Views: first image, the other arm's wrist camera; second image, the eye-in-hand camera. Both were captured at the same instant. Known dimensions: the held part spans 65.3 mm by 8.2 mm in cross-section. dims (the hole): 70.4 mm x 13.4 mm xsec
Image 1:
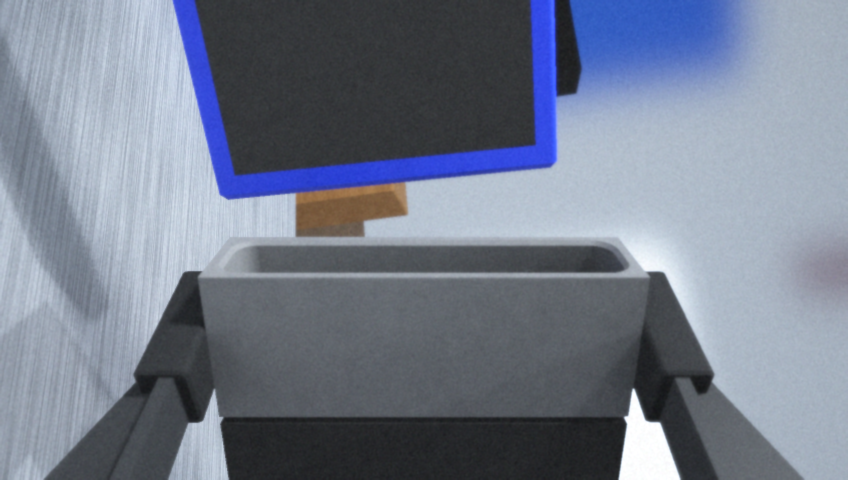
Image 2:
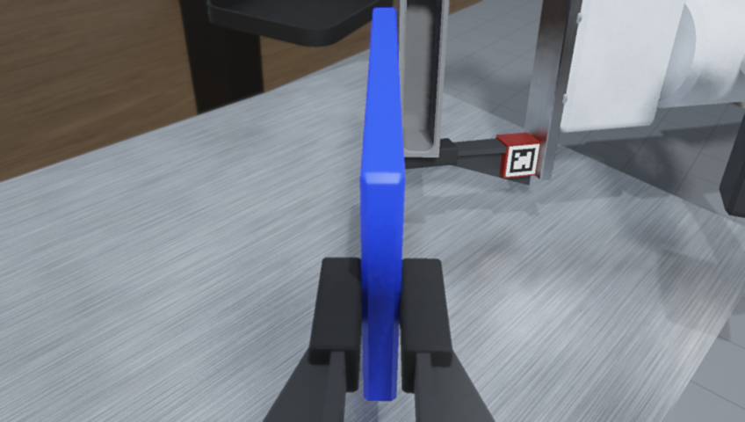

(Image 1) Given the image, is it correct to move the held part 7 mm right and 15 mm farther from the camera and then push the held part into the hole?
Not yet. That move goes the wrong way. Swing the held part's back end 6° right, pivoting on its leading end. Move the held part 7 mm right and 15 mm closer to the camera. Then slide it straight in.
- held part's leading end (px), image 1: x=388, y=179
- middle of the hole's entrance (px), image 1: x=424, y=255
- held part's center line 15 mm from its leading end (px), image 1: x=378, y=103
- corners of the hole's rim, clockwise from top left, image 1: x=239, y=241, x=608, y=241, x=630, y=271, x=217, y=271
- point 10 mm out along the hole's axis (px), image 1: x=424, y=202
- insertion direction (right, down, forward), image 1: [0.00, 0.93, 0.37]
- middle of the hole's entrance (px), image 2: x=421, y=69
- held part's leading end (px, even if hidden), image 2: x=383, y=93
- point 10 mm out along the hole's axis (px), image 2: x=422, y=76
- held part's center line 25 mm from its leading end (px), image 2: x=383, y=121
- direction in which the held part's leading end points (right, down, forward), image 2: [0.02, -0.57, 0.82]
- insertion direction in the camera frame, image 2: [0.03, -0.48, 0.88]
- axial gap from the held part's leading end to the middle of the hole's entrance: 10 mm
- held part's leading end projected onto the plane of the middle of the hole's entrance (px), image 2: x=383, y=86
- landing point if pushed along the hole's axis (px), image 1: x=389, y=226
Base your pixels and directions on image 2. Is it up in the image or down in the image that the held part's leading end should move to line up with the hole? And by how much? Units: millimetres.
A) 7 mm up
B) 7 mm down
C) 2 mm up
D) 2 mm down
A
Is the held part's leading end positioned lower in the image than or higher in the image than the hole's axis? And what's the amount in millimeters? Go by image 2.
7 mm lower
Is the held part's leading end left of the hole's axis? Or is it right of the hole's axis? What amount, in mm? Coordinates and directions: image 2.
15 mm left
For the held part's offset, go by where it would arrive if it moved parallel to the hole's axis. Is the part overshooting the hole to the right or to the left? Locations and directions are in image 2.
left
